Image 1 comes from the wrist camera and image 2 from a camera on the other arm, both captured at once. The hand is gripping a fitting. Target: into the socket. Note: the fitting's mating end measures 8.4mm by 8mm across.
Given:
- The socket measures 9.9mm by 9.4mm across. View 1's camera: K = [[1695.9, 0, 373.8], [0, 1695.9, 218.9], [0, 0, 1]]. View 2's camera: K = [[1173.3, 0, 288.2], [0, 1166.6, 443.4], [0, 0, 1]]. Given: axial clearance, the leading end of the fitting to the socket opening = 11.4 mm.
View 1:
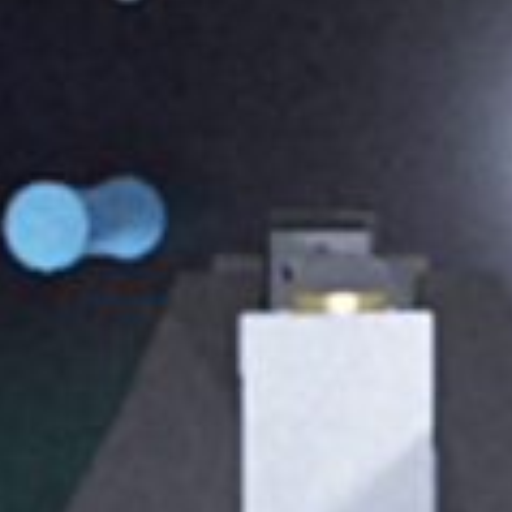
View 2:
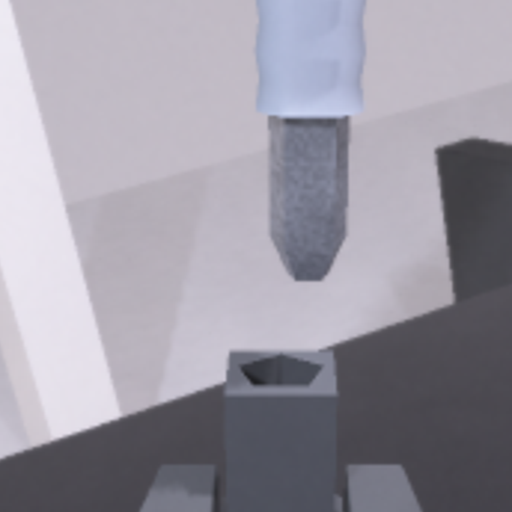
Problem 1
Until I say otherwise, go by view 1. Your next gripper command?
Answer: Shift the fitting 3 mm left. Then guide it straight in.
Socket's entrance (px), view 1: (319,281)
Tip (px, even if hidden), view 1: (342,290)
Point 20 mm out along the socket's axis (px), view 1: (316,298)
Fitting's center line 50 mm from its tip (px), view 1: (340,347)
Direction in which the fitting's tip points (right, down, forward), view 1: [-0.02, -0.07, 1.00]
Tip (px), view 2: (308,276)
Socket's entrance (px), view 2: (281,371)
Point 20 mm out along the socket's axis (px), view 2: (280,198)
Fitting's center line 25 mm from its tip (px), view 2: (310,37)
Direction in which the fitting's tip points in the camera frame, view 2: [0.00, 0.89, 0.46]
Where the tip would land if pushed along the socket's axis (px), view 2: (307,371)
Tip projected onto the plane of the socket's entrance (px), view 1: (343,280)

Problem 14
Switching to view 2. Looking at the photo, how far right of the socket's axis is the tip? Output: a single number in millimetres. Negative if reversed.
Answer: 3

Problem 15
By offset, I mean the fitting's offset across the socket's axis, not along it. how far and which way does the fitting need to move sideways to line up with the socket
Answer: 3 mm left
